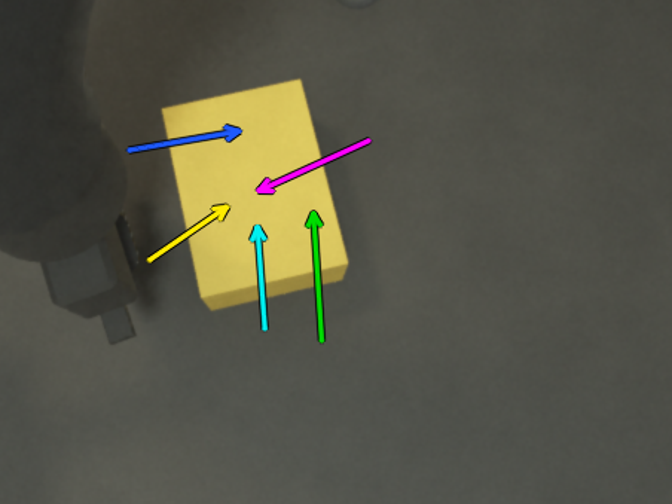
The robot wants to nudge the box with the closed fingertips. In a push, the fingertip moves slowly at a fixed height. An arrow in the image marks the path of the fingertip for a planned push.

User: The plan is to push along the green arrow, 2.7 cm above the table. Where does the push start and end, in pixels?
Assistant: From (321, 340) to (313, 213)

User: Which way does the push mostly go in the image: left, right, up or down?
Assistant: up

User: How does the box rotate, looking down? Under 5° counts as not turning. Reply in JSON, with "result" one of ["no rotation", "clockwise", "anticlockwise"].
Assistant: {"result": "anticlockwise"}
